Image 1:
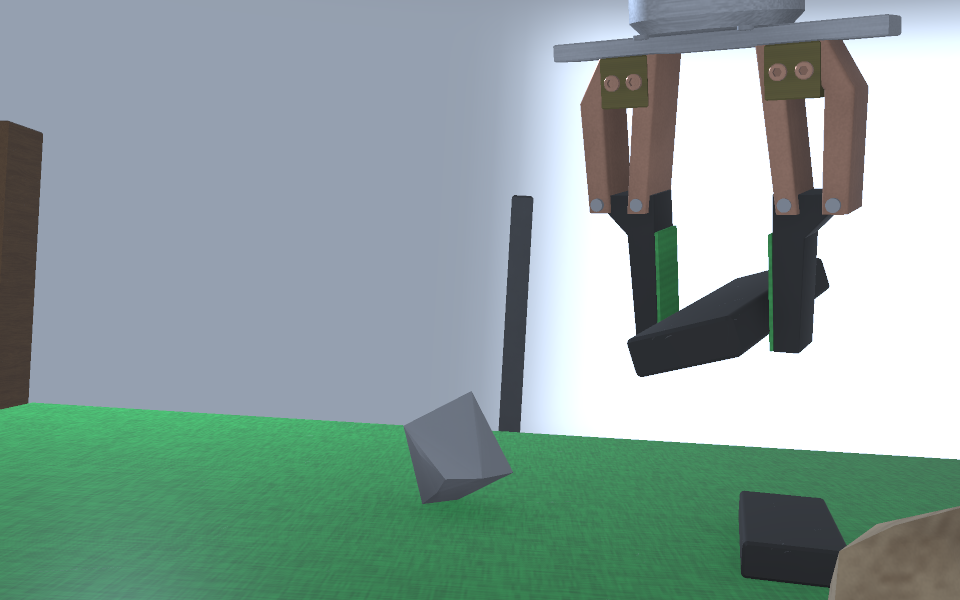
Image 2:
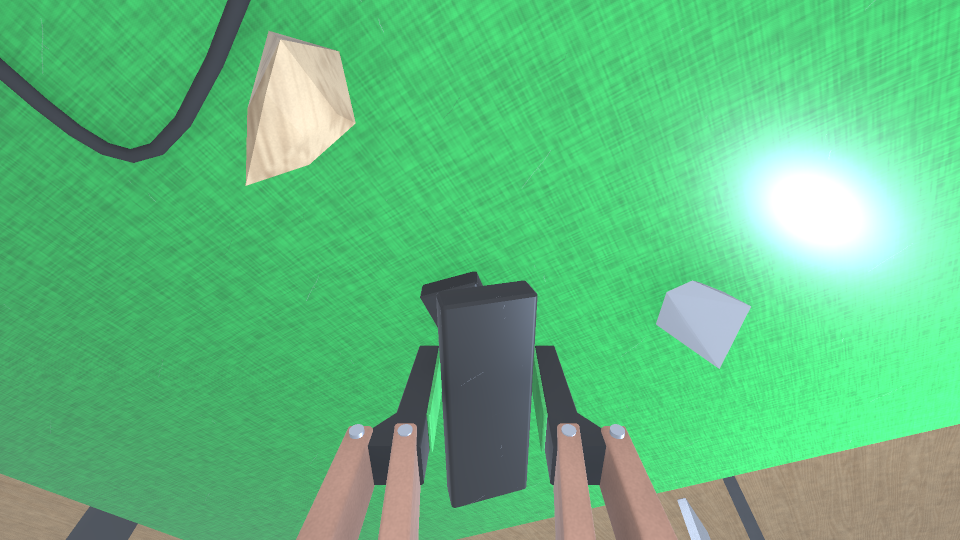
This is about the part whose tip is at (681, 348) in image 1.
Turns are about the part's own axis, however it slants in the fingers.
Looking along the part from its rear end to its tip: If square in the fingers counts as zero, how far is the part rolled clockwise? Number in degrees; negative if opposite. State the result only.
16

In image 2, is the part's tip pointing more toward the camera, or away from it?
Toward

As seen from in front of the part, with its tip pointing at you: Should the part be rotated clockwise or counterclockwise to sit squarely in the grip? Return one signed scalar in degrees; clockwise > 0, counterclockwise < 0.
16

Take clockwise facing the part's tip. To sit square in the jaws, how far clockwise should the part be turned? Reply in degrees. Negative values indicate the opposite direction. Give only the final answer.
16
